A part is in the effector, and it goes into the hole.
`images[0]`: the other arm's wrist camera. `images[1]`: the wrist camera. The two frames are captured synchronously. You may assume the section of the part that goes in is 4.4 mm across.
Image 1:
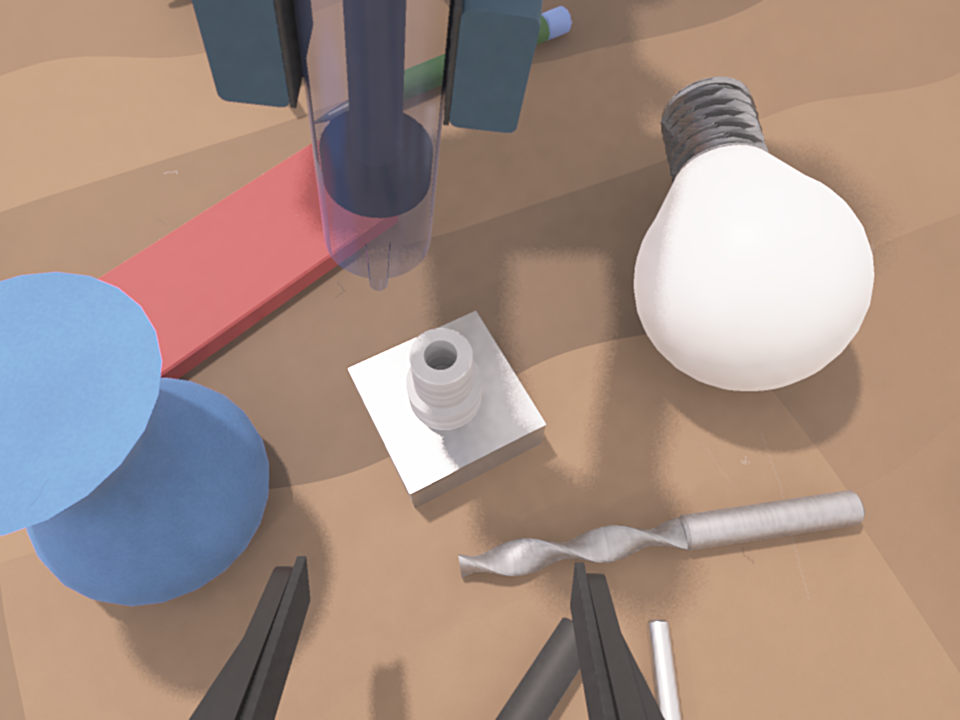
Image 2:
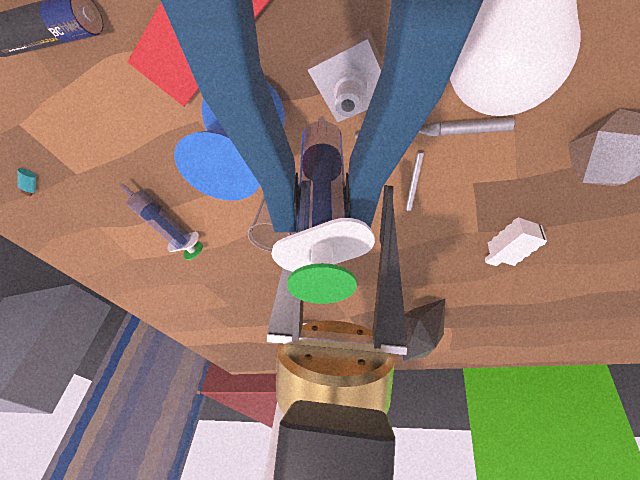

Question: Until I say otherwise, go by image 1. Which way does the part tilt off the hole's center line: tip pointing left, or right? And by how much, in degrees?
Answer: Left, 7 degrees
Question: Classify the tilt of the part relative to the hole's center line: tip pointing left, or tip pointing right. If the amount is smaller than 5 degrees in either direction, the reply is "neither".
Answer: Left
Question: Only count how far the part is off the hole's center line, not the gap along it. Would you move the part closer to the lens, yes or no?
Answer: Yes
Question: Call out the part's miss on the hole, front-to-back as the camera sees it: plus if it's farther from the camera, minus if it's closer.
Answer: +6.8 mm
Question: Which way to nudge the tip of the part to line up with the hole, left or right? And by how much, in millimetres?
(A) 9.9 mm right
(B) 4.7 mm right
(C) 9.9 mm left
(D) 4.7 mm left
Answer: A
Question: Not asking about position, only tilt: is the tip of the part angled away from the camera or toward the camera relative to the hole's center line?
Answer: Away
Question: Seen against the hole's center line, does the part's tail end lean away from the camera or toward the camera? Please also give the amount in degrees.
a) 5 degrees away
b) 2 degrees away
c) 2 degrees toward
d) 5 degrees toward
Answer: c
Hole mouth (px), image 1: (440, 355)
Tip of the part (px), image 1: (378, 283)
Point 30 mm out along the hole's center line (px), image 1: (431, 278)
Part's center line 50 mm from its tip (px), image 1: (375, 72)
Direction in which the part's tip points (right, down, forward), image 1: [-0.12, 0.45, 0.89]
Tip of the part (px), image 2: (322, 119)
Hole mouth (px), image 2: (347, 105)
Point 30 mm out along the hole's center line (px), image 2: (342, 139)
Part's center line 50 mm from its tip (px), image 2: (322, 190)
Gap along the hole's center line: 21.3 mm
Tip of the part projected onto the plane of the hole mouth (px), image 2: (327, 96)
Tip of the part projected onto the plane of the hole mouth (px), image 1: (391, 336)
